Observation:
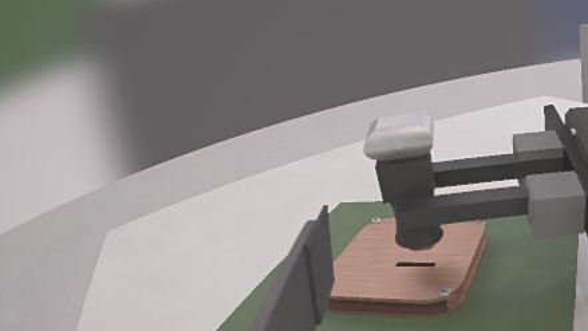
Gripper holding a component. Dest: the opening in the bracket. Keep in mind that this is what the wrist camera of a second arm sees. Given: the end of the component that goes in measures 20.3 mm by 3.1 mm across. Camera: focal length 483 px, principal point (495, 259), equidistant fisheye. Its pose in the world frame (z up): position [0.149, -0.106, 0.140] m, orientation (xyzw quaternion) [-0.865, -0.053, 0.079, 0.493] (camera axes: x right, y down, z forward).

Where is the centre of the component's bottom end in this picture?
(422, 249)
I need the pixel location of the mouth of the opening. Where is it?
(415, 264)
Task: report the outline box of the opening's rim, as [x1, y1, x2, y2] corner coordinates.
[394, 262, 436, 267]
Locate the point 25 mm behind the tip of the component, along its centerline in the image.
(413, 209)
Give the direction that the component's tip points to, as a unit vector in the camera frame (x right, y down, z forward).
[0.07, 0.76, 0.64]
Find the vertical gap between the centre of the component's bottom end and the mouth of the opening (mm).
6.1
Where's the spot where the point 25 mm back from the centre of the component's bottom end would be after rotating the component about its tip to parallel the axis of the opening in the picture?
(414, 204)
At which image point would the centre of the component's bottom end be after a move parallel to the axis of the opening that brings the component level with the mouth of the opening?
(424, 260)
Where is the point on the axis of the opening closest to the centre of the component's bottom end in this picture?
(413, 254)
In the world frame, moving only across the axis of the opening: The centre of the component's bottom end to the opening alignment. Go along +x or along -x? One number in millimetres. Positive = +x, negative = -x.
-3.3
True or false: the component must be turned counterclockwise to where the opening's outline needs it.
False
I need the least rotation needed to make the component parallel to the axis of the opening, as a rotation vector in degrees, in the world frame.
[-10, -3, 0]
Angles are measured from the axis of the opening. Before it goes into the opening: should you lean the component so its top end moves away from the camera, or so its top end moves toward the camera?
away
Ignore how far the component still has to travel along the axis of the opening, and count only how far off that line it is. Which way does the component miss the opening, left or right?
right
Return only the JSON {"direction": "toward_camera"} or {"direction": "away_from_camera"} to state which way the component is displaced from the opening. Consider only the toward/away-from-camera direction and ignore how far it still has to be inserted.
{"direction": "away_from_camera"}
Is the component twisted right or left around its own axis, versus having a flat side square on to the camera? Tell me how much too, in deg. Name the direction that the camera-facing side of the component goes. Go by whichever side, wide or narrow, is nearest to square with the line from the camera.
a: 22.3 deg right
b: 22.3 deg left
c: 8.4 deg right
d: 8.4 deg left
d
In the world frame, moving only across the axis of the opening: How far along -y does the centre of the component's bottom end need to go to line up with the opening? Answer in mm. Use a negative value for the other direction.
4.4
